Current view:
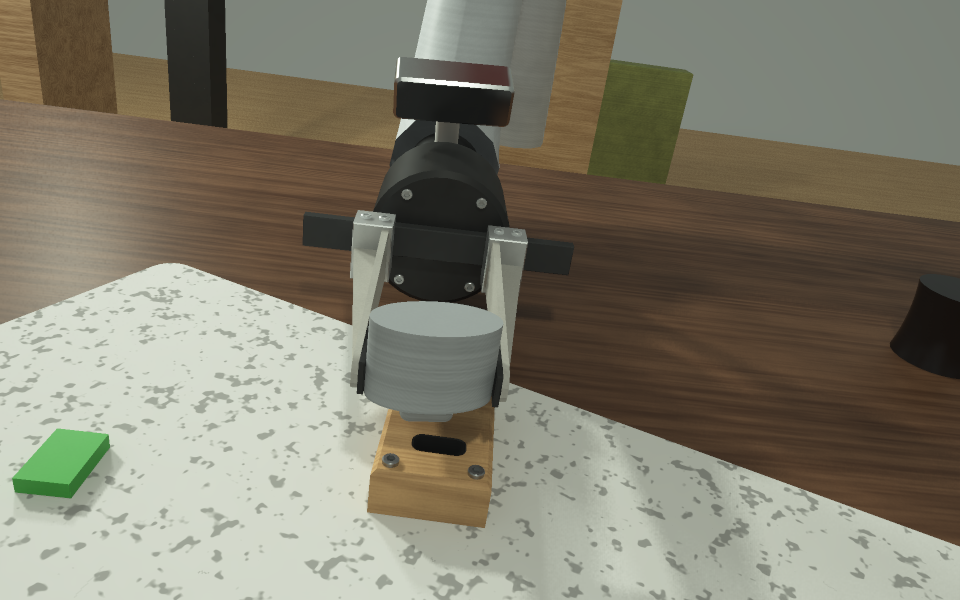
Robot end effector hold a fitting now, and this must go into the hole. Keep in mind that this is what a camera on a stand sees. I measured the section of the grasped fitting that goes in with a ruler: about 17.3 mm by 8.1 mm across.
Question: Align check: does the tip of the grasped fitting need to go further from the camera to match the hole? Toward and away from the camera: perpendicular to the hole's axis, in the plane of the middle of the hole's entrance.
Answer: yes
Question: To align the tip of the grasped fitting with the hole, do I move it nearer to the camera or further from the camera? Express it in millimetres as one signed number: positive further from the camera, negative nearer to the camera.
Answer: 2.4
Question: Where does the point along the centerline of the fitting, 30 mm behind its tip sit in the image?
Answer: (435, 334)
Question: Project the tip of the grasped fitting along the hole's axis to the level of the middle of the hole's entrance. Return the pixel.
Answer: (421, 447)
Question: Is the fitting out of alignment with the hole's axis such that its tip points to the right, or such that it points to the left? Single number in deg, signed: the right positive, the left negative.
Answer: 0
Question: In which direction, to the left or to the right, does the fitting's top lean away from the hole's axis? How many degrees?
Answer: 0°
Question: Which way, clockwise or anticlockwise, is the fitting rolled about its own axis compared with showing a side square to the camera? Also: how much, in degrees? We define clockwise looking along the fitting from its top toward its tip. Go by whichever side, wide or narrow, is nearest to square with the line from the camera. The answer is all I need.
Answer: anticlockwise, 9°
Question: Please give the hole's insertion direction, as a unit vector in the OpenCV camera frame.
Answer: [-0.13, 0.89, 0.43]
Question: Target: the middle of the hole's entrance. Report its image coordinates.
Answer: (439, 444)
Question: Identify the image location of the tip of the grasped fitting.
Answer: (425, 414)
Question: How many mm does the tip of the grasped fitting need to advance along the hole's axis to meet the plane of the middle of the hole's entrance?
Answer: 13.3 mm
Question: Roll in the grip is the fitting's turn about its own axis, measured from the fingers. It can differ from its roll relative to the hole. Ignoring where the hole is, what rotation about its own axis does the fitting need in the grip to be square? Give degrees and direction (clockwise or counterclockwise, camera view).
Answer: 8° clockwise
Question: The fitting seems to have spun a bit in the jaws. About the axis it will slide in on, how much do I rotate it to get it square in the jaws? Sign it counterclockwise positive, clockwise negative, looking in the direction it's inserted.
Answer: -8°
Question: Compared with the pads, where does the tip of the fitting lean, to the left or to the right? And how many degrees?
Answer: 0°
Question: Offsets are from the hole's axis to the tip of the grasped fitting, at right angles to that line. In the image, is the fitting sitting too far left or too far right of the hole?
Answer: Left
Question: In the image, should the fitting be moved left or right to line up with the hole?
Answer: Right
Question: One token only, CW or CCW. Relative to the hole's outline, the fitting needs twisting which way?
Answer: CW
